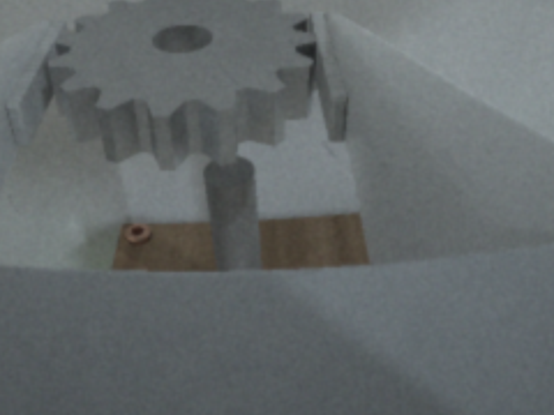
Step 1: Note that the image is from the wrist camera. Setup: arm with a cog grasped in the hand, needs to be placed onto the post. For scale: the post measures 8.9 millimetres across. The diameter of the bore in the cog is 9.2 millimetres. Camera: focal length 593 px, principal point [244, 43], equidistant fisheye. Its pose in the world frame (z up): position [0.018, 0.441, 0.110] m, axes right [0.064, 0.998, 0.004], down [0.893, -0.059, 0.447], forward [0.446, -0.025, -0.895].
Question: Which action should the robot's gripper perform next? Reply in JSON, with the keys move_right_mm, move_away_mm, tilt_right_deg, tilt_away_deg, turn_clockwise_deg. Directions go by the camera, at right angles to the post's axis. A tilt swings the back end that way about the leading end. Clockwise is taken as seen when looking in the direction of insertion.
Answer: {"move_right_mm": 5.3, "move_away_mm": 0.7, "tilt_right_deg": -2, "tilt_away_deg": 2, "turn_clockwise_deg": 0}

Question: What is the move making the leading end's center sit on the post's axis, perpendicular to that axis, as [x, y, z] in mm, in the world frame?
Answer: [0.0, 5.2, -1.3]

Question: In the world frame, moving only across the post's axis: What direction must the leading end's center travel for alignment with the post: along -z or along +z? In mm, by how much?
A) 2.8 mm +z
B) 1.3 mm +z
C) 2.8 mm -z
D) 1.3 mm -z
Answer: D

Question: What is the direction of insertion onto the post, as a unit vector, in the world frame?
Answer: [1.00, 0.00, 0.00]

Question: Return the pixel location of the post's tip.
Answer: [229, 170]

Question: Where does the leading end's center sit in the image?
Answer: [186, 87]

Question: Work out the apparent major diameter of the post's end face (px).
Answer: 52

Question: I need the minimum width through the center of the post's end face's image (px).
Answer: 32

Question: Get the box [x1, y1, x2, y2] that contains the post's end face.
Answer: [203, 155, 254, 187]

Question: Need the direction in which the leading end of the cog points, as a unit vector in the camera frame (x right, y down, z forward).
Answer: [0.02, 0.88, 0.47]

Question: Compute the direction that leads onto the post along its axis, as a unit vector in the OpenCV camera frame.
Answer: [0.06, 0.89, 0.45]

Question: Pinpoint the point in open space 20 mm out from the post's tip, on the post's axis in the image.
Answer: [218, 70]

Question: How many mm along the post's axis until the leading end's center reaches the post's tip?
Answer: 18.0 mm

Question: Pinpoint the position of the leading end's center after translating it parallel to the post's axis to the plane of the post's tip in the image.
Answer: [198, 176]
